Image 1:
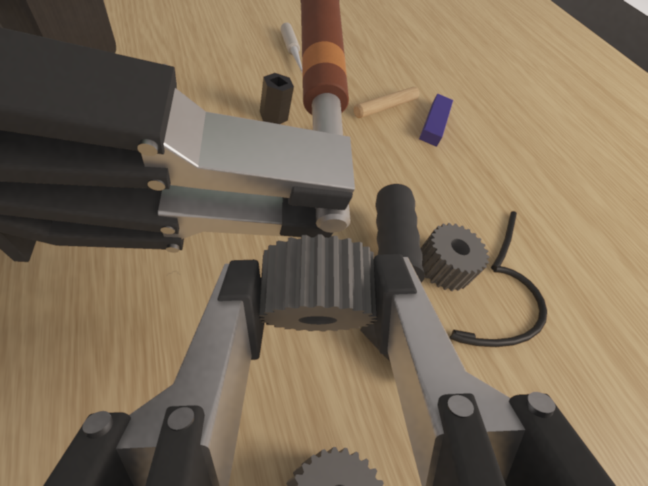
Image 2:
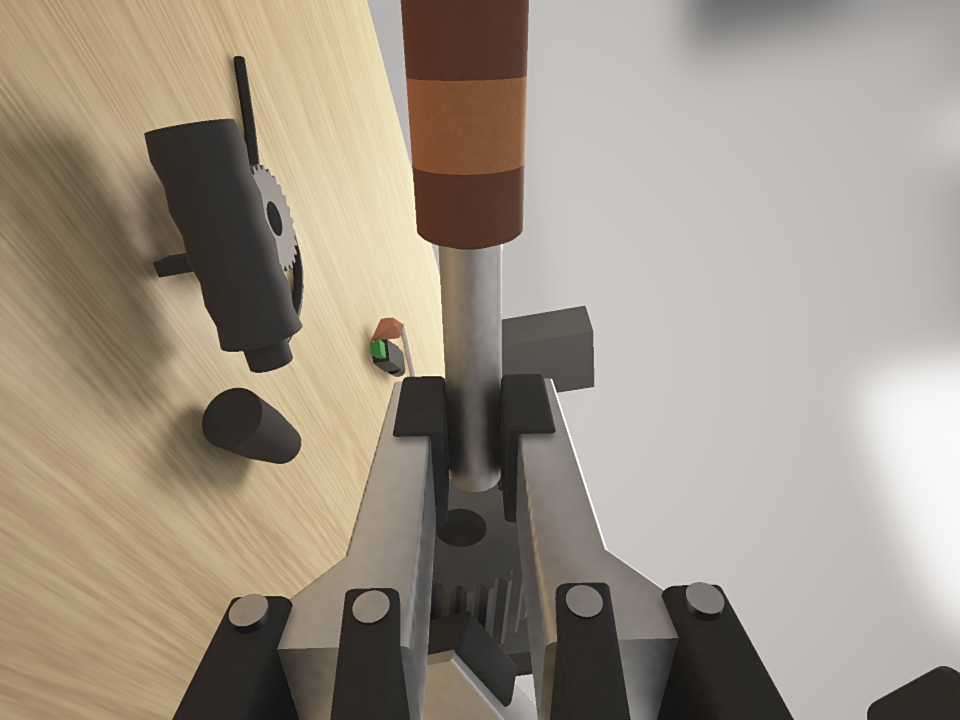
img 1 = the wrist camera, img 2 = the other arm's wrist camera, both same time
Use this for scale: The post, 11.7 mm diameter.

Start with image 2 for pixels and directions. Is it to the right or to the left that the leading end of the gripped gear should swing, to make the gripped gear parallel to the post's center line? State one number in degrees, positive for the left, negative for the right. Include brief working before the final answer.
Leading end at [460, 527]
20 mm back along its center line: [457, 585]
If it were straight, that would be at [463, 583]
The difference has a component of 5.8 px to the left
At about 3.97 px/mm, that's 5.8 / 3.97 = 1.5 mm
Its rear end leans asin(1.5 / 20) = 4° that way, so its leading end points to the right
=> +4
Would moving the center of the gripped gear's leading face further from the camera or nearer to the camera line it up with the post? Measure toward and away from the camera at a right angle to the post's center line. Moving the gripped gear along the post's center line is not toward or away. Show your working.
Image 2: leading end at [460, 527], post at [475, 478]
Image 1: leading end at [318, 257], post at [333, 225]
Let g be the gap along the axis, d the offset away from image 2's camera, and s the offset to the right in image 2
s ≈ -3.8 mm
In image 2 it looks 11.1 mm out along the axis: 0.74 g - 0.67 d - 0.01 s = 11.1
In image 1 it looks -5.6 mm across the axis (right is positive): 0.95 d + 0.3 s = -5.6
Solving: g = 10.7 mm, d = -4.7 mm
=> Further
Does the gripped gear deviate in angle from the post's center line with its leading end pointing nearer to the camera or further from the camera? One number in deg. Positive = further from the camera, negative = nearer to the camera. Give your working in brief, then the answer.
Leading end at [460, 527]
20 mm back along its center line: [457, 585]
If it were straight, that would be at [463, 583]
The difference has a component of 1.9 px nearer to the camera
At about 3.36 px/mm, that's 1.9 / 3.36 = 0.6 mm
Its rear end leans asin(0.6 / 20) = 2° that way, so its leading end points further from the camera
=> +2
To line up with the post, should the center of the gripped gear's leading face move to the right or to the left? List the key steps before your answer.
Leading end at [460, 527], post at [475, 478]
Gap along the axis ≈ 10.7 mm
Pushed straight on, it lands at [459, 493]
Its miss has a component of 16.4 px to the left
Scale that way ≈ 4.37 px/mm
Offset = 16.4 / 4.37 = 3.8 mm
=> Right
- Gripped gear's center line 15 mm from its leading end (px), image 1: [318, 301]
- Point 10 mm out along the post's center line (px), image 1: [335, 252]
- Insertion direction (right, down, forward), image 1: [-0.04, -0.89, 0.46]
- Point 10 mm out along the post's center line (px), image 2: [476, 509]
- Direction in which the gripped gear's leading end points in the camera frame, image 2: [0.06, -0.88, -0.48]
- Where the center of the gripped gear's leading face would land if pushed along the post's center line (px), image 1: [317, 230]
